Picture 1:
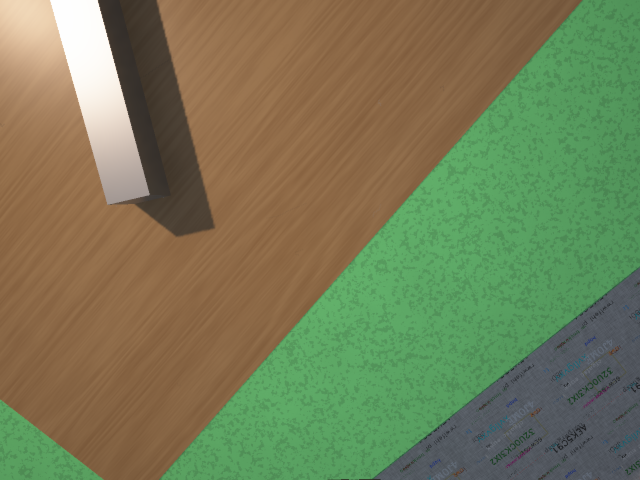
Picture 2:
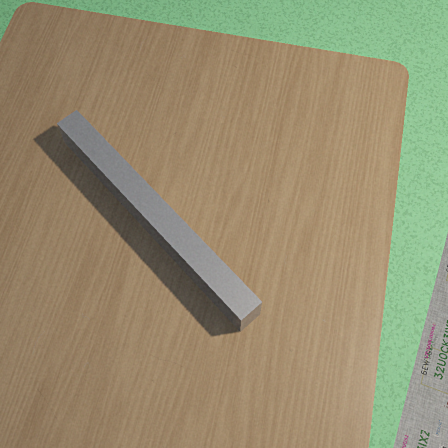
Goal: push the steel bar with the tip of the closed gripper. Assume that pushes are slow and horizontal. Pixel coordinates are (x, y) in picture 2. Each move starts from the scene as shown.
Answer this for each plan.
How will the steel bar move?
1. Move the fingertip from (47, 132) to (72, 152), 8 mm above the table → It slides along with almost no turn.
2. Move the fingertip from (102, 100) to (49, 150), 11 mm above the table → It slides, and turns counterclockwise by about 15° (seen from above).
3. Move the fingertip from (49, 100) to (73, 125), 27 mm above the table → It slides along with almost no turn.
